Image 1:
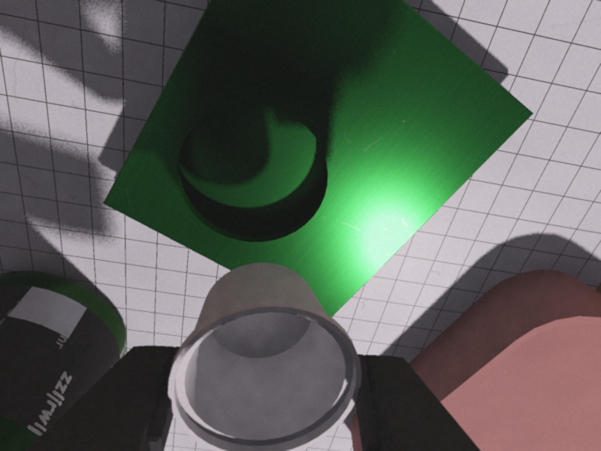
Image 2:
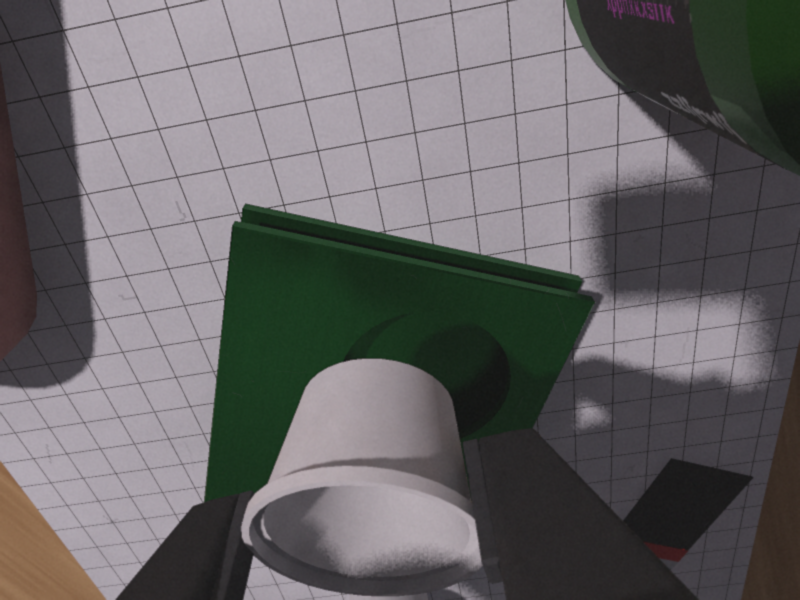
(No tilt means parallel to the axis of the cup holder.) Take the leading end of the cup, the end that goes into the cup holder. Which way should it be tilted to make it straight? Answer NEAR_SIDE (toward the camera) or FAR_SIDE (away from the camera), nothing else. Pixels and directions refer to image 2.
FAR_SIDE

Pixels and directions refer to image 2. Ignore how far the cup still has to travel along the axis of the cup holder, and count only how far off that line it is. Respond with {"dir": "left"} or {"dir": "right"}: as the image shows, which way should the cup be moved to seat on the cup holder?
{"dir": "right"}

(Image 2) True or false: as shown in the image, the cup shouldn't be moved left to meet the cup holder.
True

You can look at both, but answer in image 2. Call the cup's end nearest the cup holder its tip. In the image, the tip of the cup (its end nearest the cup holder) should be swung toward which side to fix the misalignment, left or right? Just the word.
left

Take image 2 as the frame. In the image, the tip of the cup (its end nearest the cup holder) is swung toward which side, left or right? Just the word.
right

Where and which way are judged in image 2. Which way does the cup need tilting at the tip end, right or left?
Left

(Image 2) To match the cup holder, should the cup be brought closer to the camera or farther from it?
Farther

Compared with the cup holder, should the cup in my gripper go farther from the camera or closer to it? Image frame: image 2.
It should go farther from the camera.
